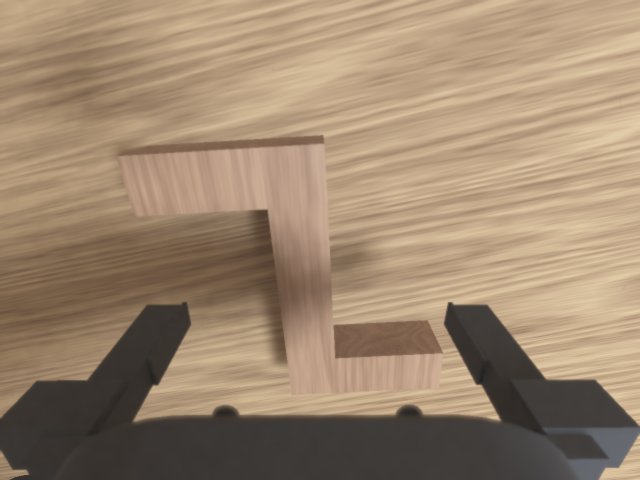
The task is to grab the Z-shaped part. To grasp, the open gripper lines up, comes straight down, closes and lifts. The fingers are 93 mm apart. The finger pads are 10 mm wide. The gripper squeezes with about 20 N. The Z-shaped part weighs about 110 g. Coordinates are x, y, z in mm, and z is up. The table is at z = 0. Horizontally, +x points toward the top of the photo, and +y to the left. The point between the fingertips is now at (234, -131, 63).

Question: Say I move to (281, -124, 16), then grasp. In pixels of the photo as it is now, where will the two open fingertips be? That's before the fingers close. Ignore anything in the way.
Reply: (194, 156) and (409, 157)

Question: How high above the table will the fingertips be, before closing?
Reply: 16 mm

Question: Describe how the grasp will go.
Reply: A finger hits the Z-shaped part on the way in.

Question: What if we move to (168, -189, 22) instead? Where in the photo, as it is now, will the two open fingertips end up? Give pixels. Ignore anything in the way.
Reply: (339, 363) and (504, 363)

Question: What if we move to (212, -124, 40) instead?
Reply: (201, 319) and (405, 319)

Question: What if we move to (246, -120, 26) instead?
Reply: (191, 240) and (397, 240)

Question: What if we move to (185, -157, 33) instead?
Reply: (278, 355) and (460, 355)
